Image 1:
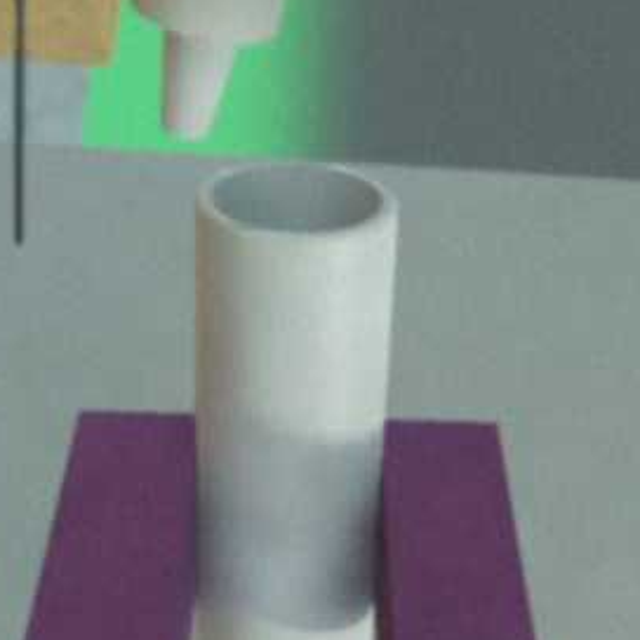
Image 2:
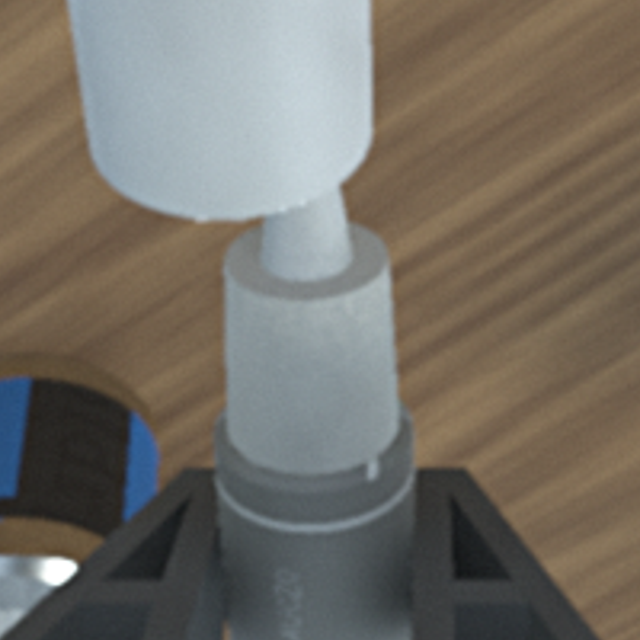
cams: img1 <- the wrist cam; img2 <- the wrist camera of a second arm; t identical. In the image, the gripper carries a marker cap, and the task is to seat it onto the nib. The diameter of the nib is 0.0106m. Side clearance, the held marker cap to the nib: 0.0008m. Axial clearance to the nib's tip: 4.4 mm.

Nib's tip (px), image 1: (183, 129)
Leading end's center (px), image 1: (296, 197)
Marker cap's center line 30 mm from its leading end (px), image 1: (286, 551)
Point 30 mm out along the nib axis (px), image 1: (116, 499)
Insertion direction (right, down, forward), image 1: [0.23, -0.84, -0.49]
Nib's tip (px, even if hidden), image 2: (301, 135)
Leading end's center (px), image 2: (232, 134)
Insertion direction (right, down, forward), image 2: [0.00, 0.86, 0.51]
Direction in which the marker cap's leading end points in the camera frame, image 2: [-0.01, 0.76, 0.65]
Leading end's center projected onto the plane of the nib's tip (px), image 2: (236, 210)
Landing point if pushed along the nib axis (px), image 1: (309, 139)

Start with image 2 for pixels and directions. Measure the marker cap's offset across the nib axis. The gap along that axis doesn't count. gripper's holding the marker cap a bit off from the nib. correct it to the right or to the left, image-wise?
to the right

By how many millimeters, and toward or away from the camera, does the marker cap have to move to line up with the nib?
8 mm away from the camera.

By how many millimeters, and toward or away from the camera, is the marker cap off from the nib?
8 mm toward the camera.

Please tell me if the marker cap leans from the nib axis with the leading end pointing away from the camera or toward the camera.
Away

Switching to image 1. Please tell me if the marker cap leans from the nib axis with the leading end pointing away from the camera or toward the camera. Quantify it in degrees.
0 degrees
